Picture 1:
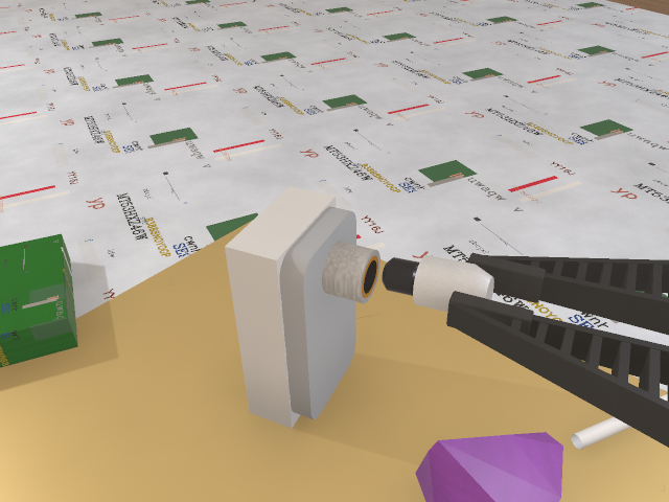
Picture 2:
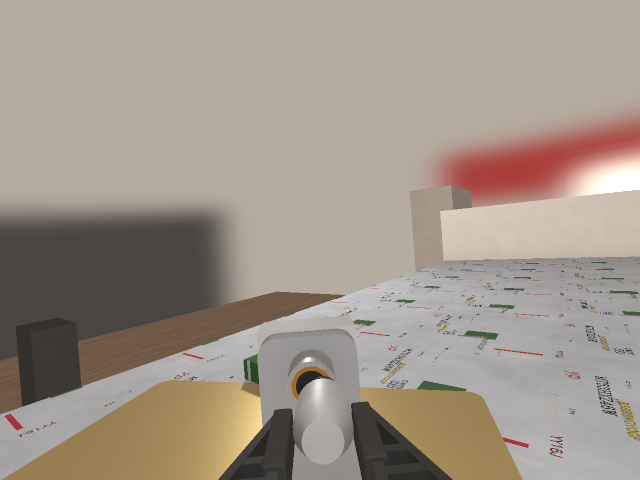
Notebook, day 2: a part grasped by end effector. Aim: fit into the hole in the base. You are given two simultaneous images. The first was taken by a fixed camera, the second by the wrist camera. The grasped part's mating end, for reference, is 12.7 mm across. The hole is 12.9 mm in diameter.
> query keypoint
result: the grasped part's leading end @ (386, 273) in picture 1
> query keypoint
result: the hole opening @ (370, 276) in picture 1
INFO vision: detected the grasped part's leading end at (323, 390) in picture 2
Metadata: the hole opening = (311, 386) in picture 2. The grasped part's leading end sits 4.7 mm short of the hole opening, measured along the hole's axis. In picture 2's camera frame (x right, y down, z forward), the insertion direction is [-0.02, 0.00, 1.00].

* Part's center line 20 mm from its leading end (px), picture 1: (437, 283)
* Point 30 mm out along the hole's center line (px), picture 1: (448, 297)
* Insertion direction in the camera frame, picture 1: [-0.91, -0.23, 0.35]
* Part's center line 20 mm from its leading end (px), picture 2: (323, 412)
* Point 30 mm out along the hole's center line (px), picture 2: (311, 427)
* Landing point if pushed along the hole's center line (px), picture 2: (322, 385)
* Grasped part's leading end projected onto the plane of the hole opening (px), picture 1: (375, 270)

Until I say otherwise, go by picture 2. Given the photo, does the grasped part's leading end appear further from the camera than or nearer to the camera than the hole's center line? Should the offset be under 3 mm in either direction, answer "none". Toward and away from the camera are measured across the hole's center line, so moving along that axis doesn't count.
none

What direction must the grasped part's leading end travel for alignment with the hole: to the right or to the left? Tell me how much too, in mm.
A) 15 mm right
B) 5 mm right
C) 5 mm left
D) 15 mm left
C

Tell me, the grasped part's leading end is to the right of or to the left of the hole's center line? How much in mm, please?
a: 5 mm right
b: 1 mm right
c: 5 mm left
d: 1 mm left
a

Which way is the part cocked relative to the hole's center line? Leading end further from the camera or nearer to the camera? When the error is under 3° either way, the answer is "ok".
Further
